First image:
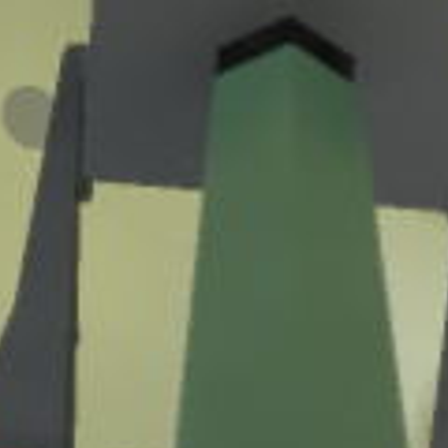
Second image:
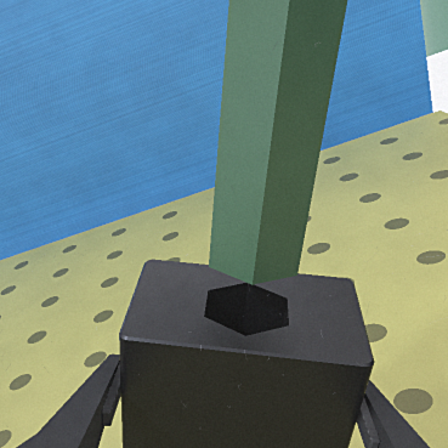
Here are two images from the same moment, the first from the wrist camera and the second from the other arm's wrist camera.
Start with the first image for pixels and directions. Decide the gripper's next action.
It's lined up and straight, so guide it straight in.
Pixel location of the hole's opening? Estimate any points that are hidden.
(282, 90)
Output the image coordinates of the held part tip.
(282, 122)
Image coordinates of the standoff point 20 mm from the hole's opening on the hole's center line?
(282, 135)
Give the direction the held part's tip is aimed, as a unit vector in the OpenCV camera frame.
[0.11, -0.40, 0.91]
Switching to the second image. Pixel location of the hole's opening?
(246, 307)
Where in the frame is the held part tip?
(253, 258)
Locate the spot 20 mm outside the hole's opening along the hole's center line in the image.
(255, 238)
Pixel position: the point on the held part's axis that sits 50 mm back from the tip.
(281, 33)
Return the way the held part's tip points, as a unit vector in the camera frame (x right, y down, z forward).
[-0.03, 0.84, 0.55]
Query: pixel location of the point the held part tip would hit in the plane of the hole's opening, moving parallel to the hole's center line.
(246, 307)
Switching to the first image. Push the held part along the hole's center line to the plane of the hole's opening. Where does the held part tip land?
(282, 90)
